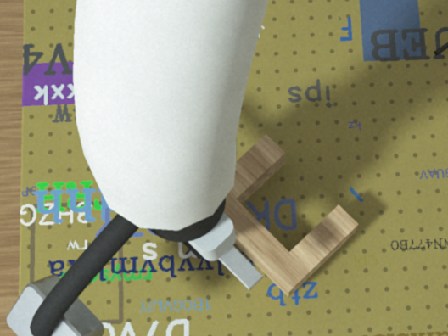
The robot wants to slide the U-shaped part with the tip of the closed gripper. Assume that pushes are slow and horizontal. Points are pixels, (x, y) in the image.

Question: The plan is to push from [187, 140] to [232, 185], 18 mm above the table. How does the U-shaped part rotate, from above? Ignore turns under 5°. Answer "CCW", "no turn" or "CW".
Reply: no turn
